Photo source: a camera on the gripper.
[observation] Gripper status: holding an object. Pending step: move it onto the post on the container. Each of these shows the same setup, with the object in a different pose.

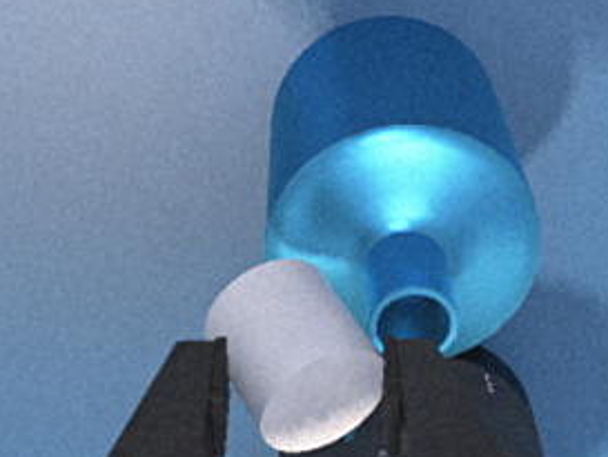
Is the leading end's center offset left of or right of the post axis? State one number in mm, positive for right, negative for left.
-21.5
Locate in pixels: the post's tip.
(413, 326)
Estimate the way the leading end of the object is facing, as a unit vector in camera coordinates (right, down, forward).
[-0.45, -0.69, 0.57]

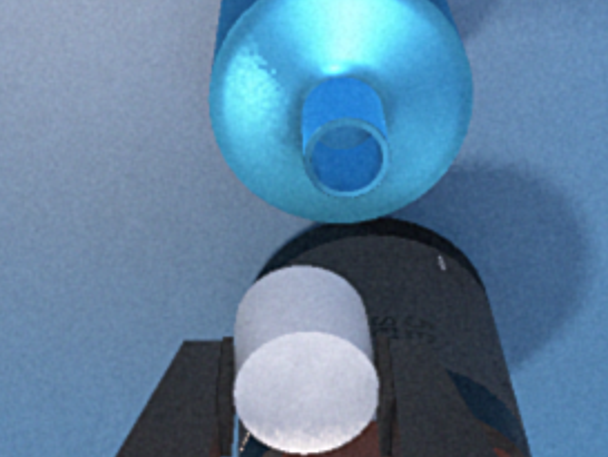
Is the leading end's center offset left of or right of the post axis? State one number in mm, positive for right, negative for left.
-8.5
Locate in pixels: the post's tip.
(347, 159)
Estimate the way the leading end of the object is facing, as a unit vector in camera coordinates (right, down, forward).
[-0.05, -0.53, 0.85]

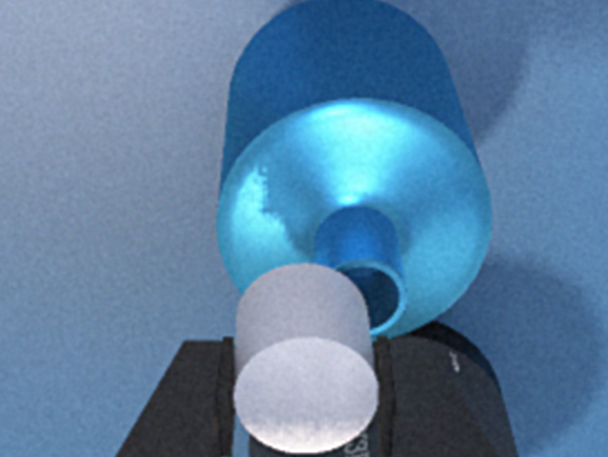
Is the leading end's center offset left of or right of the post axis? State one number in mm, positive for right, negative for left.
-9.1
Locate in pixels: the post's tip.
(362, 299)
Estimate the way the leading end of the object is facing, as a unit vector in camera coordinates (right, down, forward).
[-0.04, -0.59, 0.81]

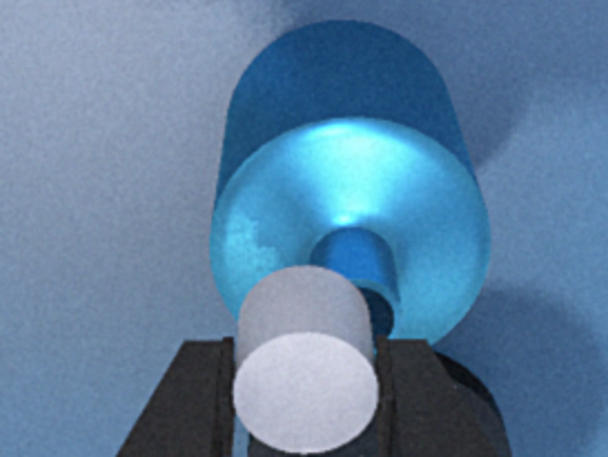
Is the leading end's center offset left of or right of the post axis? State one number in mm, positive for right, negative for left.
-7.6
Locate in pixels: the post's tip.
(356, 320)
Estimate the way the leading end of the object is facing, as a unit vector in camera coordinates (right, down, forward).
[-0.02, -0.54, 0.84]

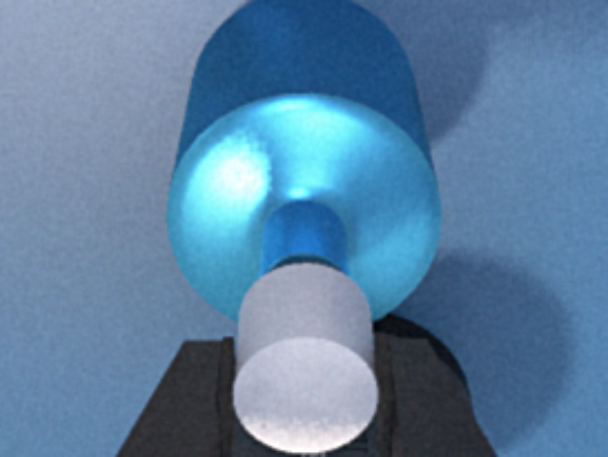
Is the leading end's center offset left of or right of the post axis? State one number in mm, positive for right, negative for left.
0.0
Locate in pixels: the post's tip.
(304, 293)
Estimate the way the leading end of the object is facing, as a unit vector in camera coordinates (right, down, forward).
[-0.01, -0.59, 0.81]

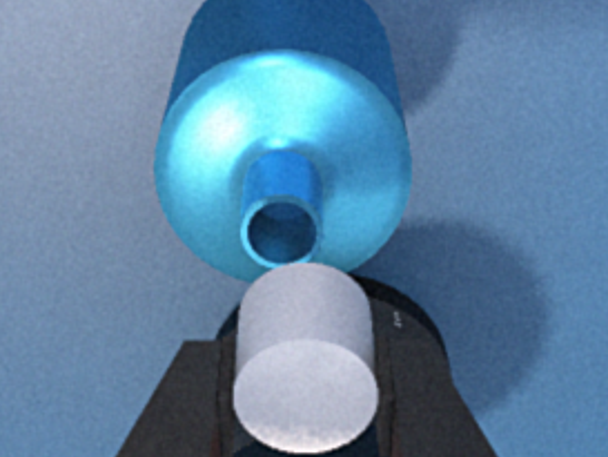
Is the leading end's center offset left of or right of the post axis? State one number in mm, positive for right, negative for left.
+3.7
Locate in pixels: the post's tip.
(281, 233)
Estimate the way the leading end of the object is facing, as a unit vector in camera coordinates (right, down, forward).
[-0.01, -0.61, 0.80]

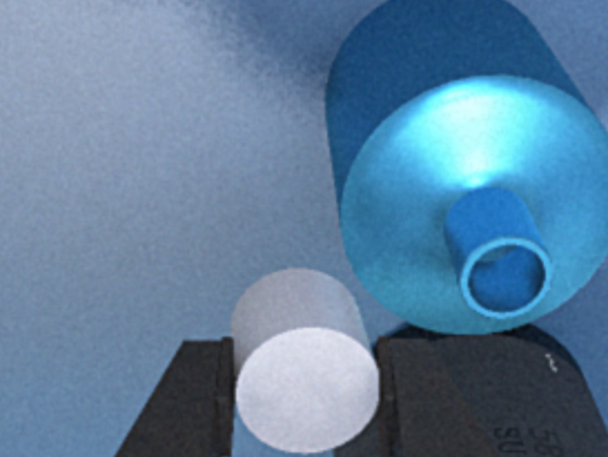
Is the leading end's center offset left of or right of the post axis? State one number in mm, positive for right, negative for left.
-31.4
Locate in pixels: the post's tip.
(506, 279)
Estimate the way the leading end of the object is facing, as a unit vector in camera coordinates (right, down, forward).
[-0.11, -0.49, 0.87]

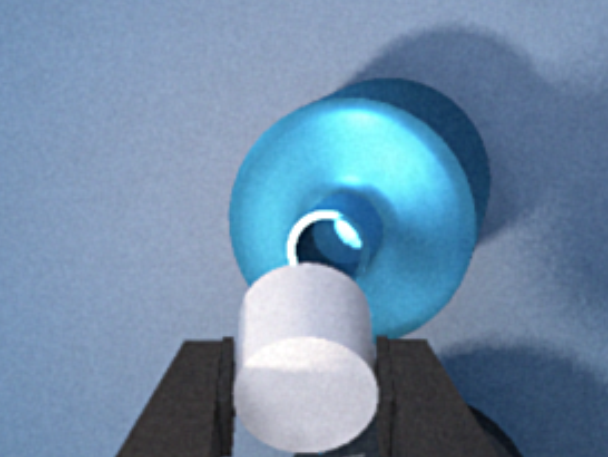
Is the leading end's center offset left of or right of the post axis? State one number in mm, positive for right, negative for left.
+1.4
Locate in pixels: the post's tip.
(327, 251)
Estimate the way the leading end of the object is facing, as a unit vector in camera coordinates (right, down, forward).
[-0.01, -0.59, 0.81]
